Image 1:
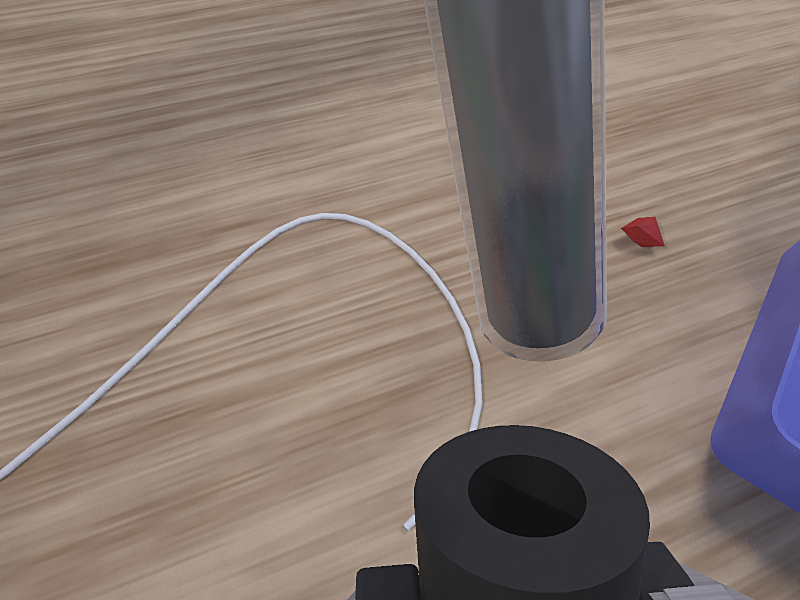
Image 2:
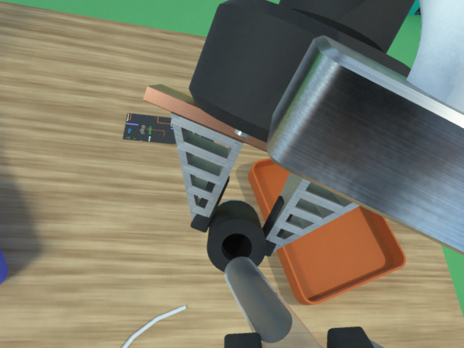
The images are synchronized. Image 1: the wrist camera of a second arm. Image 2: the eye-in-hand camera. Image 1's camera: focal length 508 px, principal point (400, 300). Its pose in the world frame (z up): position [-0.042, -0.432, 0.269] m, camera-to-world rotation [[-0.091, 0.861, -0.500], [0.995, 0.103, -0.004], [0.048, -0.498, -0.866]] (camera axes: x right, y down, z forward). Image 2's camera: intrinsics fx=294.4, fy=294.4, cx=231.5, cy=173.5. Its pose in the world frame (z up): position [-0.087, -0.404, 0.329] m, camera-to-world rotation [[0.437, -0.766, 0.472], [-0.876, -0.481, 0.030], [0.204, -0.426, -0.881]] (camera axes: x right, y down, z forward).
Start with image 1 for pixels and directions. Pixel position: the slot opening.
(525, 491)
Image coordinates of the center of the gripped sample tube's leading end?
(541, 325)
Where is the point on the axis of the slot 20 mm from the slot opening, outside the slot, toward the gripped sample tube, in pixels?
(531, 321)
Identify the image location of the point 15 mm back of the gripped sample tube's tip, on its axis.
(527, 166)
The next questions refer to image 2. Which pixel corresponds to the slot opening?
(236, 247)
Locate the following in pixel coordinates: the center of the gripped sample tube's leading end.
(239, 271)
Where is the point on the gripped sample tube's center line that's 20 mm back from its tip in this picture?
(260, 303)
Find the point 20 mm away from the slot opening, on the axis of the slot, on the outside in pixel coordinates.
(239, 275)
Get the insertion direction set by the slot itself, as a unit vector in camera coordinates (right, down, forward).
[-0.03, -0.22, 0.98]
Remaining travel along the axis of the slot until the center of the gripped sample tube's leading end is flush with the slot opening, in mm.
20 mm
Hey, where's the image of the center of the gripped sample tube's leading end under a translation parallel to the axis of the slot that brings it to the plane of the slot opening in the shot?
(236, 244)
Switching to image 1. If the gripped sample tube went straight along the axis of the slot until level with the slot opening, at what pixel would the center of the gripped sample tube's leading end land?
(534, 500)
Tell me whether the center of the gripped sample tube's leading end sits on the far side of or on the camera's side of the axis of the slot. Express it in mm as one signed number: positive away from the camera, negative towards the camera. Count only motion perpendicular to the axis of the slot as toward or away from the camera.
-1
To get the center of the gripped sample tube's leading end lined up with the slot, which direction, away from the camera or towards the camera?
Away
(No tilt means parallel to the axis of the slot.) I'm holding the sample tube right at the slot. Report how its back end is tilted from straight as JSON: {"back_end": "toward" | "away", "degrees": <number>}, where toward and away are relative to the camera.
{"back_end": "toward", "degrees": 13}
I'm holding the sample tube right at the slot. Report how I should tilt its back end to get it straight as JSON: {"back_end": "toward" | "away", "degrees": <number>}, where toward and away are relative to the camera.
{"back_end": "away", "degrees": 13}
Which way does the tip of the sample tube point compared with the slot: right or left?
Right
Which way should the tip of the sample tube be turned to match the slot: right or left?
Left
